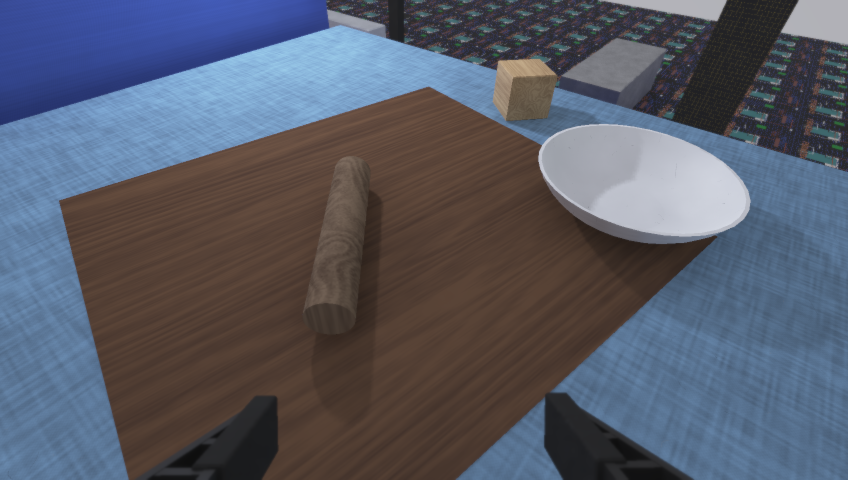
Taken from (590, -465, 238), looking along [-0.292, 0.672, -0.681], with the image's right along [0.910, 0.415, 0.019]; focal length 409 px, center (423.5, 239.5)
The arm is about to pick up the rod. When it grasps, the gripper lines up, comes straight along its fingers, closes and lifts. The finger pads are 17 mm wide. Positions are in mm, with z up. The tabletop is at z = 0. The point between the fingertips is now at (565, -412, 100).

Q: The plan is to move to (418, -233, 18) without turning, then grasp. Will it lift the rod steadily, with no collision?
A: Yes

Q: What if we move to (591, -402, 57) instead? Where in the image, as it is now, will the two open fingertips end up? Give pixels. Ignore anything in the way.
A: (371, 473) and (590, 469)

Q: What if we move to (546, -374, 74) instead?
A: (311, 352) and (508, 350)

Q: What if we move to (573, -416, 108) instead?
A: (285, 433) and (573, 430)

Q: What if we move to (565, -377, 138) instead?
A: (322, 275) and (592, 274)
